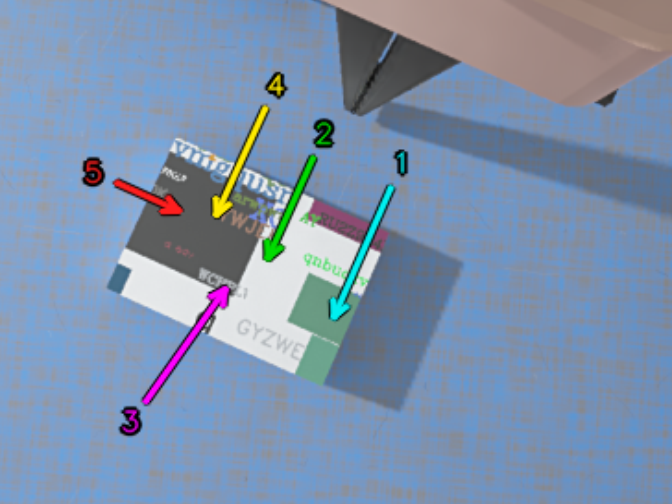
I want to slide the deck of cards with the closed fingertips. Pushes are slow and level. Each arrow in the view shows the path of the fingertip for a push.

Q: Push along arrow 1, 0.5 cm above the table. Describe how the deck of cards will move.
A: It slides, and turns clockwise by about 35° (seen from above).
